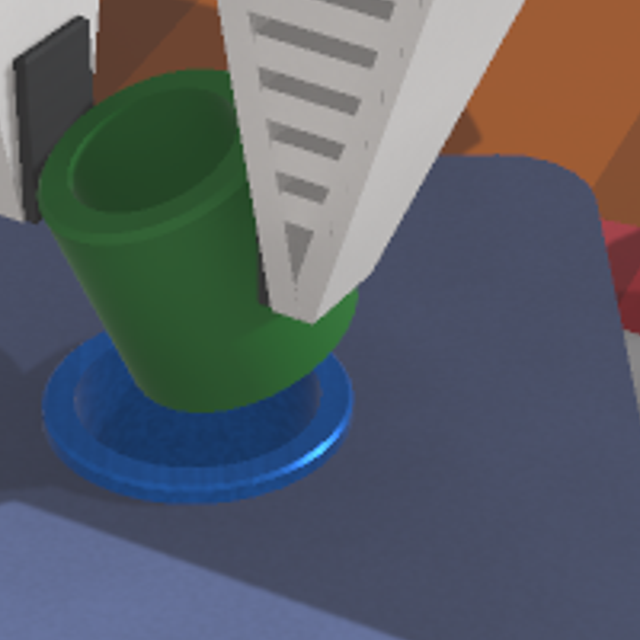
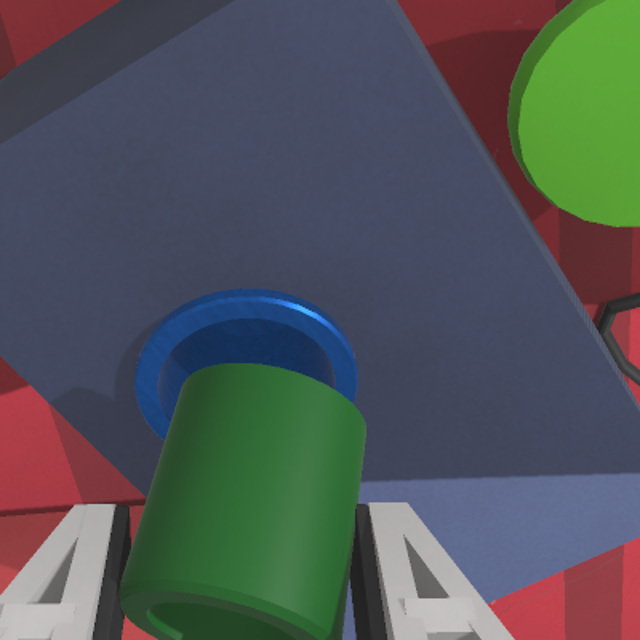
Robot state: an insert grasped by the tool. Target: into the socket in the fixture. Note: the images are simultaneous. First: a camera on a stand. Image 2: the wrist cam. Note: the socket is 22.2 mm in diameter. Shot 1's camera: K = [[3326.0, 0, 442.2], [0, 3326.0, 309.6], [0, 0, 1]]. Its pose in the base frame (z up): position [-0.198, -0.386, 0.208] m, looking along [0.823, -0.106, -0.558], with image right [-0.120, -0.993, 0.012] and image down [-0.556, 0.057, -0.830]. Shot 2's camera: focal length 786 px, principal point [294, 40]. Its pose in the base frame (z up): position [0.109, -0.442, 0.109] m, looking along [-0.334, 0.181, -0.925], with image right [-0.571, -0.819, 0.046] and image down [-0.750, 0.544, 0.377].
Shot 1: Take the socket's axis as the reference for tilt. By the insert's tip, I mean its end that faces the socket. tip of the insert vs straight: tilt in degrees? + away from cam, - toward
+7°
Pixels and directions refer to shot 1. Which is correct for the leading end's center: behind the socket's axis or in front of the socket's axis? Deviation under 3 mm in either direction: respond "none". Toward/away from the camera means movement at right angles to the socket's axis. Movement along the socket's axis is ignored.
none
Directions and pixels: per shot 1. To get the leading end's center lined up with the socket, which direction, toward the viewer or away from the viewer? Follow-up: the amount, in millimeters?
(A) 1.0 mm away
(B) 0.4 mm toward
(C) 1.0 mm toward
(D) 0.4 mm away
C
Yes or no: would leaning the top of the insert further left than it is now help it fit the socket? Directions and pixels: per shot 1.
no
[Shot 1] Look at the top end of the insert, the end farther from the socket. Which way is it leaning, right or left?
Left
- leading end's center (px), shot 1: [242, 322]
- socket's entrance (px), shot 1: [197, 394]
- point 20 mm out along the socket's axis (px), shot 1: [191, 206]
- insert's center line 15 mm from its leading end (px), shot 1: [179, 202]
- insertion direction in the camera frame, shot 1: [-0.01, 0.83, 0.56]
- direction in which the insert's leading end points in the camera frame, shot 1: [0.32, 0.70, 0.64]
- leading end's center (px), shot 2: [272, 415]
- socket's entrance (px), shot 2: [247, 388]
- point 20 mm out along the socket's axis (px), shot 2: [245, 544]
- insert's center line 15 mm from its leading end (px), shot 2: [241, 560]
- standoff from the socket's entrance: 7.0 mm
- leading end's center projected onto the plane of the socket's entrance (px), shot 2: [271, 369]
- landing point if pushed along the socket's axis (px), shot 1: [244, 386]
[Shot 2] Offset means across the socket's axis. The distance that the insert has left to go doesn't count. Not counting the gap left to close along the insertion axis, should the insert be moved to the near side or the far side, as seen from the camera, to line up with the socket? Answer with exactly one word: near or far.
far
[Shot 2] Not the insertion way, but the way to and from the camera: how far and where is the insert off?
3.1 mm too close to the camera
